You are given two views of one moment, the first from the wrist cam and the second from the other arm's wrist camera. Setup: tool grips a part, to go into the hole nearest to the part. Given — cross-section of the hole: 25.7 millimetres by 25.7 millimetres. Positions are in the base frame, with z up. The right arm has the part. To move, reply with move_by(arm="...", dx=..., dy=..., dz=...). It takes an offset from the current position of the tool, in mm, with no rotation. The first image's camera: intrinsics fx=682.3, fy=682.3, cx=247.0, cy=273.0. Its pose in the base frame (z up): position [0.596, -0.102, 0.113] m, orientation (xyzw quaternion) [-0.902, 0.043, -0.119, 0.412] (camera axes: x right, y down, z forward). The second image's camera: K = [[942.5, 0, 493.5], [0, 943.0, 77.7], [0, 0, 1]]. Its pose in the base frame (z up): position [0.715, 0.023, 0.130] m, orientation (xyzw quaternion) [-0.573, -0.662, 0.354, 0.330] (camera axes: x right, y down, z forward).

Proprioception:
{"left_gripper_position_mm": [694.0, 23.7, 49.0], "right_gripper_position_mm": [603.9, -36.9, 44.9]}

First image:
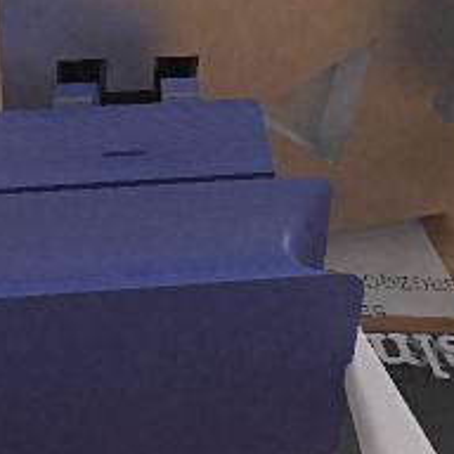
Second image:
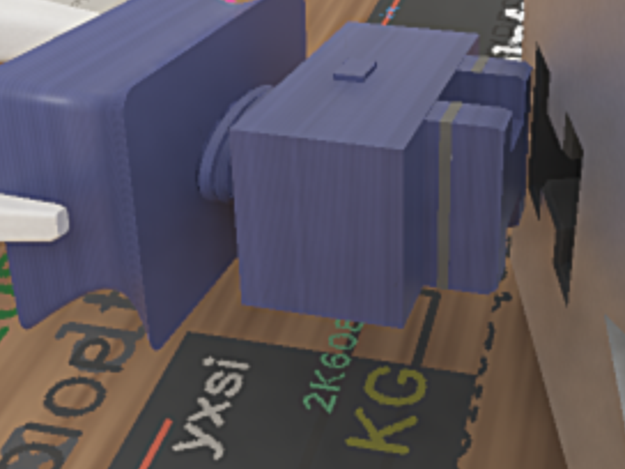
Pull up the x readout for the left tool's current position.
694.0 mm
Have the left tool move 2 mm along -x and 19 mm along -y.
move_by(arm="left", dx=-2.0, dy=-19.0, dz=0.0)
